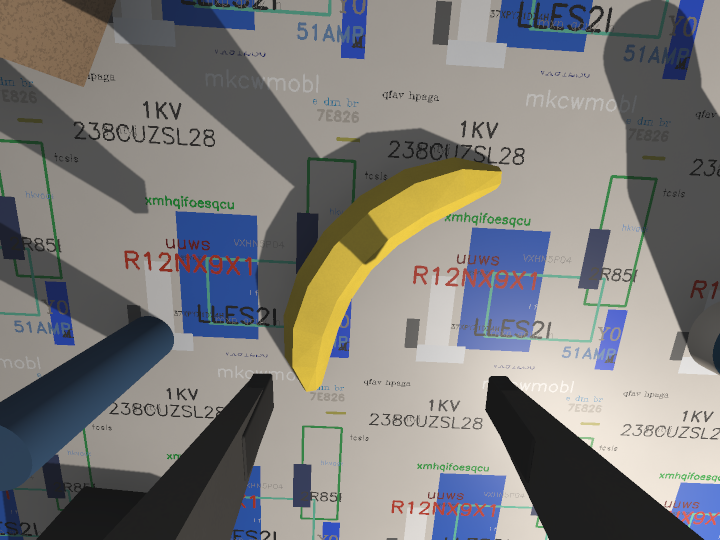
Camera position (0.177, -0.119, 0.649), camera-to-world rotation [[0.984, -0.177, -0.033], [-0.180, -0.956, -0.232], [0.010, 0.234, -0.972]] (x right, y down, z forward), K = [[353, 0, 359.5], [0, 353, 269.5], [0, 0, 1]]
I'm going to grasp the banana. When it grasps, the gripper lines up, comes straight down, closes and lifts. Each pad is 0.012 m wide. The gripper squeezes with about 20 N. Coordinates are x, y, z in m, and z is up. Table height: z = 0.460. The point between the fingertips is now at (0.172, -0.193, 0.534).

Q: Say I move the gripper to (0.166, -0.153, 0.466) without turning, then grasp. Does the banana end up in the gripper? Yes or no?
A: Yes

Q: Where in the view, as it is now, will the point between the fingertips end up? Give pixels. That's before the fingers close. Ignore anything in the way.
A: (348, 253)

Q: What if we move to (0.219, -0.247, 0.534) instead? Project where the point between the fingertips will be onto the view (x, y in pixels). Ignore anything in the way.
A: (519, 490)

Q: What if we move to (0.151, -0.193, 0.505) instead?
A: (329, 363)

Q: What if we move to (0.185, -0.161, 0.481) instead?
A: (387, 268)
